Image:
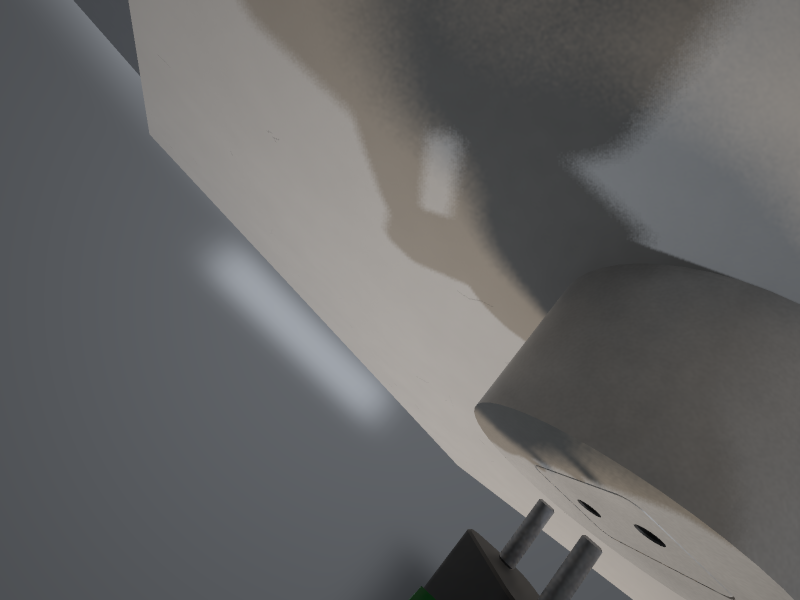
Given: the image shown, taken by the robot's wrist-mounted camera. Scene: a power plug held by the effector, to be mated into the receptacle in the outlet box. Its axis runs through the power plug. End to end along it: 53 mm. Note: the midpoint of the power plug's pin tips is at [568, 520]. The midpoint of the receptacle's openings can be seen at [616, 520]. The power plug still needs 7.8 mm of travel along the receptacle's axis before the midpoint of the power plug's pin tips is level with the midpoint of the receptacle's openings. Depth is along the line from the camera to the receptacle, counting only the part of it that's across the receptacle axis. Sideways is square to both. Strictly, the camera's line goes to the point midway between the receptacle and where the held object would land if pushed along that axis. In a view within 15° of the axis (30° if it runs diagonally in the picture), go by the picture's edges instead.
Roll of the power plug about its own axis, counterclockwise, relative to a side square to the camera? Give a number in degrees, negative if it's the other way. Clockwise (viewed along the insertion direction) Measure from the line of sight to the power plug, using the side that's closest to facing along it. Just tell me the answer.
-35
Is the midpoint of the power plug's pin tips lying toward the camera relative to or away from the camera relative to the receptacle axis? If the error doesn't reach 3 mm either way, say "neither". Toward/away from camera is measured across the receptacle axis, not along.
Toward
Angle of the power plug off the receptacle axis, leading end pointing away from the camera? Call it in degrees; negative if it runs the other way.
-7
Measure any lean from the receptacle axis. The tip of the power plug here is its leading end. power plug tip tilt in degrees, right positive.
3
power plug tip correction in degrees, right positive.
-3
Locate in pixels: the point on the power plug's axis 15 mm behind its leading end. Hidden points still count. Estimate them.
[528, 576]
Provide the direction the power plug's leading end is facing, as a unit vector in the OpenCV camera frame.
[0.66, -0.74, 0.16]
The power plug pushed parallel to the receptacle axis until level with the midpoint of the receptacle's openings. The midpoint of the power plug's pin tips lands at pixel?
[585, 492]
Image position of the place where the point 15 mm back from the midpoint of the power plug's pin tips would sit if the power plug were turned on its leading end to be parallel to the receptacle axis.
[531, 580]
